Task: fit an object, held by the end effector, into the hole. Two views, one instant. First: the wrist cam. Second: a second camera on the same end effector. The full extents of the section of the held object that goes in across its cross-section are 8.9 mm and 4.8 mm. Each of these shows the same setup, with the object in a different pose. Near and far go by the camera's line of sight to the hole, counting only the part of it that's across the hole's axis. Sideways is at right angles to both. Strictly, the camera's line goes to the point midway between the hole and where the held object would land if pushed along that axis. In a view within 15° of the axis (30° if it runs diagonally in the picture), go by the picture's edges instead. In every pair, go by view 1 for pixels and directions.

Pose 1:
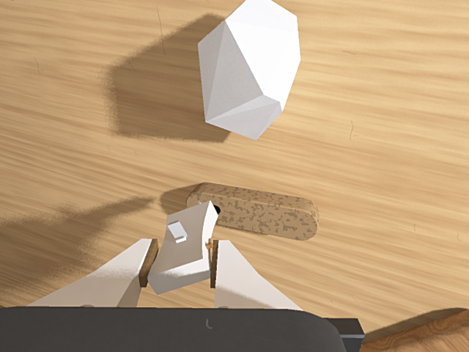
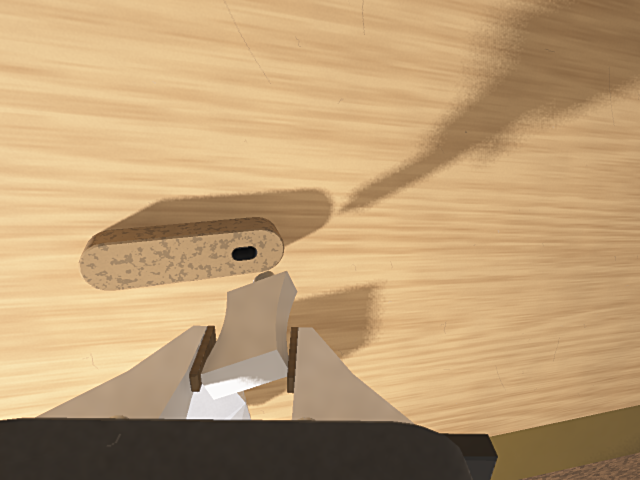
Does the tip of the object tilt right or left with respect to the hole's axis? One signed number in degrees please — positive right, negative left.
-14.0
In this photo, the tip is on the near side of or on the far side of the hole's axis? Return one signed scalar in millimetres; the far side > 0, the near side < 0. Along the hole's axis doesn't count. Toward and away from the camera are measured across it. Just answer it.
-2.2
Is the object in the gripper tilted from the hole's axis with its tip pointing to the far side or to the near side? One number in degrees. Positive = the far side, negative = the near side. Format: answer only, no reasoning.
9.4
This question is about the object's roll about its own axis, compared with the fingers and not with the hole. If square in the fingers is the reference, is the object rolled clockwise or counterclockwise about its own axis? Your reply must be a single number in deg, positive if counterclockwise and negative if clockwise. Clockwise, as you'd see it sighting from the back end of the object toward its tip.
23.5
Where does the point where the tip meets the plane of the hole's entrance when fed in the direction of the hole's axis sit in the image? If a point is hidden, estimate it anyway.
[200, 196]

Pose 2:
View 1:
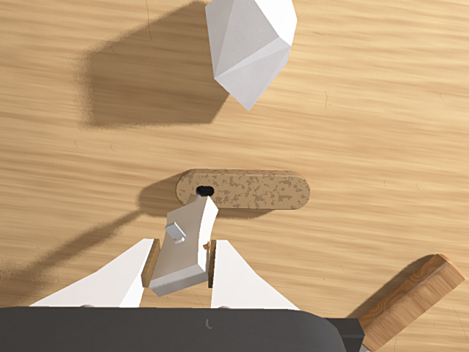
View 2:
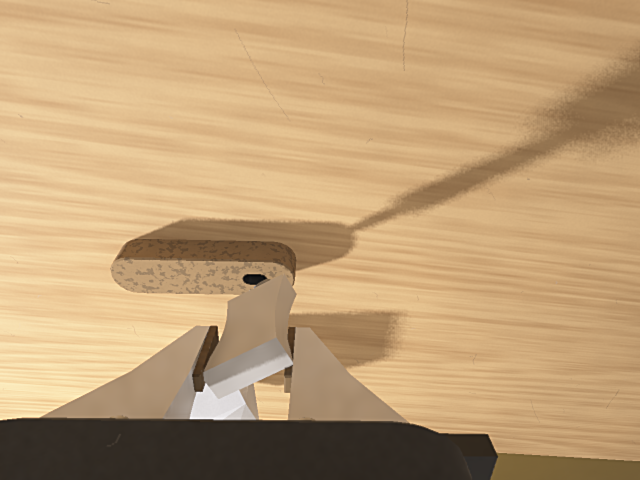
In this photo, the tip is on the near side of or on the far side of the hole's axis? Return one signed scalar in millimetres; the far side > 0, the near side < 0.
3.5
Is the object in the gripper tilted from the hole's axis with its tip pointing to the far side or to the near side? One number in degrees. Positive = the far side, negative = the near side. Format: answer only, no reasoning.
-18.1
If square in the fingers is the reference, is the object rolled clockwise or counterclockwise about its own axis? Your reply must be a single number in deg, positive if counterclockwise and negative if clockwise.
29.0
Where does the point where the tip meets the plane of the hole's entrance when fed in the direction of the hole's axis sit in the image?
[196, 194]

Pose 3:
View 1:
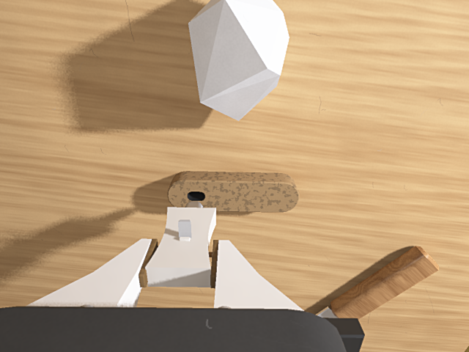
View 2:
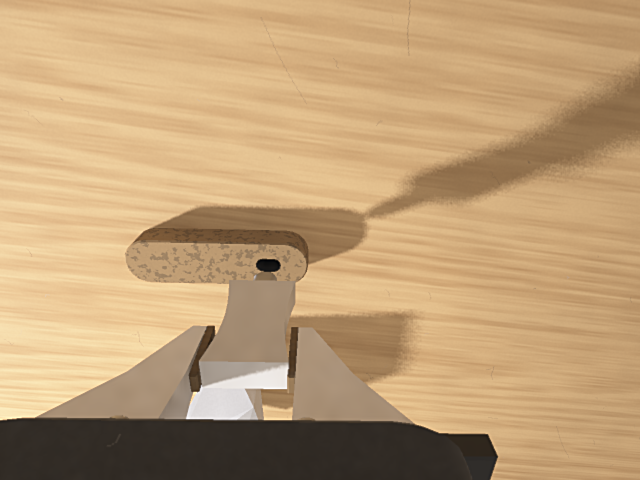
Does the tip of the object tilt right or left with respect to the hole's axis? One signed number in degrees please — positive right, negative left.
0.0
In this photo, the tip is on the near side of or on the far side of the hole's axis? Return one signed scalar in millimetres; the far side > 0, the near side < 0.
0.0
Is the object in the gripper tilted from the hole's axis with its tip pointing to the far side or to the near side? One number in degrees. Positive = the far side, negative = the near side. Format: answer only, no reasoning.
0.0
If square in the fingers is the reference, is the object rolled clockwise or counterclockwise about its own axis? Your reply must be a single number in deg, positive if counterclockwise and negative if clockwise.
0.0
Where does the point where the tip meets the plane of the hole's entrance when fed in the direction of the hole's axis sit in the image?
[196, 196]

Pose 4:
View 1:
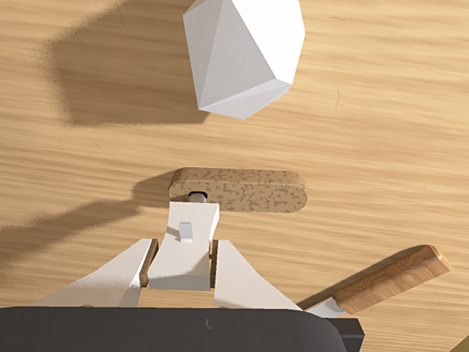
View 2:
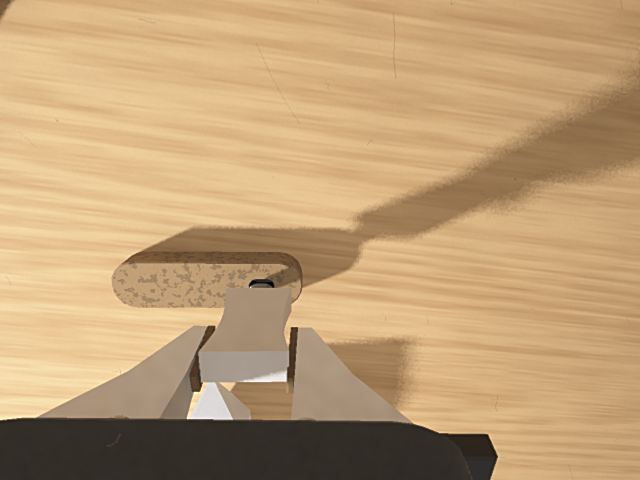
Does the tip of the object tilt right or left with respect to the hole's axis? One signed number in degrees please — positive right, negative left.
0.0
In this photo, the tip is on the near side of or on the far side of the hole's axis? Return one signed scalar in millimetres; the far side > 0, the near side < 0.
-0.2
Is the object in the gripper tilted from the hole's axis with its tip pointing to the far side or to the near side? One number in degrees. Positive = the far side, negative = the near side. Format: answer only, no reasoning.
0.0
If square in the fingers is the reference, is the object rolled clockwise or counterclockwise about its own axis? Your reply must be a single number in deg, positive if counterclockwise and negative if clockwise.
0.2
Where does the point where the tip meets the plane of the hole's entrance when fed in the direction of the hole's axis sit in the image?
[198, 195]

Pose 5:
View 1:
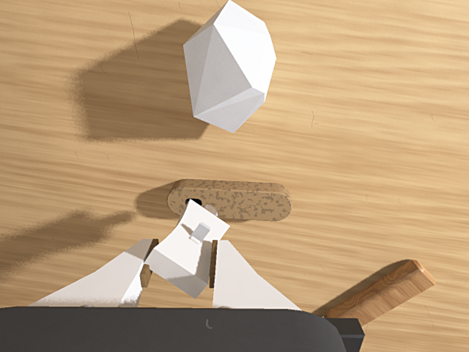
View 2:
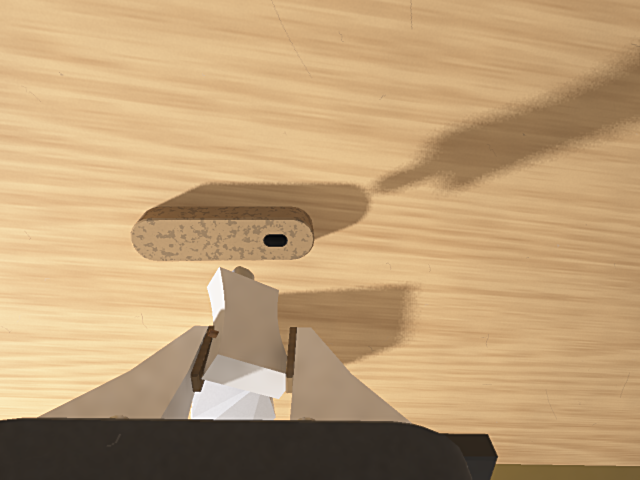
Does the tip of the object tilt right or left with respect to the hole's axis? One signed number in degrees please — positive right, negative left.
8.1
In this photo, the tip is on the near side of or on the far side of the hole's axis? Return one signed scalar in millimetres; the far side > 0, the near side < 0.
-8.6
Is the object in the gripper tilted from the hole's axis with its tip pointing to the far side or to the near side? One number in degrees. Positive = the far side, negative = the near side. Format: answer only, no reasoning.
0.5
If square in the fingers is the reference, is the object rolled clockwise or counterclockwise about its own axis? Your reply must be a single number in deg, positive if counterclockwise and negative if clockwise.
-31.8
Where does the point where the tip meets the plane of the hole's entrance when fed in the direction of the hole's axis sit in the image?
[214, 195]
